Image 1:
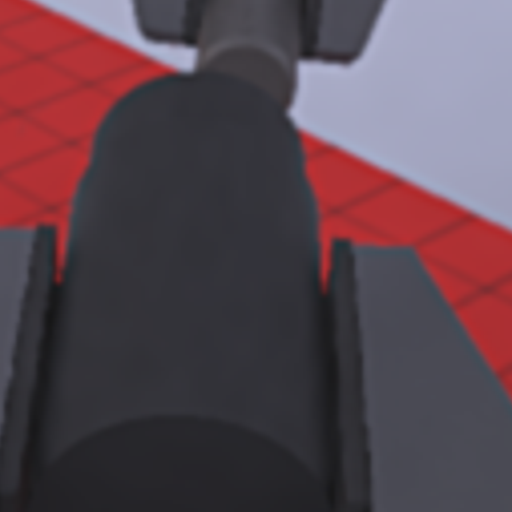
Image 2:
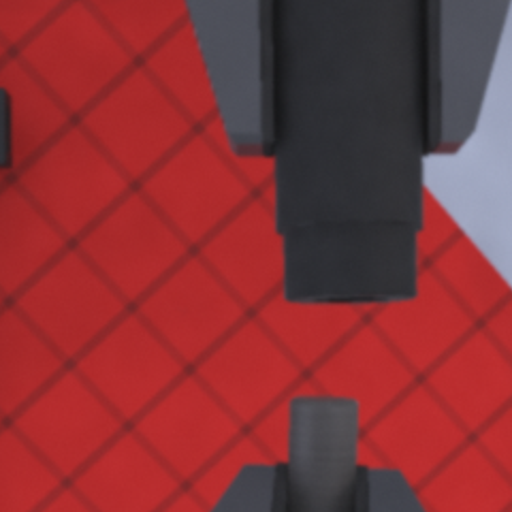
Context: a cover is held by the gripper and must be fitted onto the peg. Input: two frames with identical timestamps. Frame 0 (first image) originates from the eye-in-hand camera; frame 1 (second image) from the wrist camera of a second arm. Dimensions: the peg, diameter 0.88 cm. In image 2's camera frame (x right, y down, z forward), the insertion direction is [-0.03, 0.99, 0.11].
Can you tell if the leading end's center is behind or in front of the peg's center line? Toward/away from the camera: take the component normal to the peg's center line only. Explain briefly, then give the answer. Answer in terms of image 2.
Image 2: leading end at (350, 299), peg at (324, 398)
Image 1: leading end at (197, 162), peg at (244, 88)
Let g be the gap along the axis, d the offset away from image 2's camera, and s the offset to the right in image 2
s ≈ 2.9 mm
In image 2 it looks 12.4 mm out along the axis: 1.0 g + 0.08 d = 12.4
In image 1 it looks 6.1 mm out along the axis: 0.44 g + 0.9 d - 0.01 s = 6.1
Solving: g = 12.3 mm, d = 0.8 mm
=> behind
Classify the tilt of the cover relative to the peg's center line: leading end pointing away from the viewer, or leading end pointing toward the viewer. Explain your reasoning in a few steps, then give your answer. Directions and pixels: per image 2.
If it were straight, the cover would be seen about 91° from end-on
It's seen about 94° from end-on
Its back end leans 94 - 91 = 3° away from the viewer, so its leading end points toward the viewer
=> toward
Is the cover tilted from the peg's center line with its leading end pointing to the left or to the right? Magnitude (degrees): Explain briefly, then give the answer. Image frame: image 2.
Leading end at (350, 299)
30 mm back along its center line: (346, 56)
If it were straight, that would be at (359, 52)
The difference has a component of 13.0 px to the left
At about 8.15 px/mm, that's 13.0 / 8.15 = 1.6 mm
Its back end leans asin(1.6 / 30) = 3° that way, so its leading end points to the right
=> right, 3°
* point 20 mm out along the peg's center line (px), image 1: (230, 207)
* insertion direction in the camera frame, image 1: [0.08, -0.48, 0.87]
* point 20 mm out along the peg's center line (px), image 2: (329, 237)
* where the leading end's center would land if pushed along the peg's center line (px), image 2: (347, 398)
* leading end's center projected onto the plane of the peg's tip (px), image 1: (208, 91)
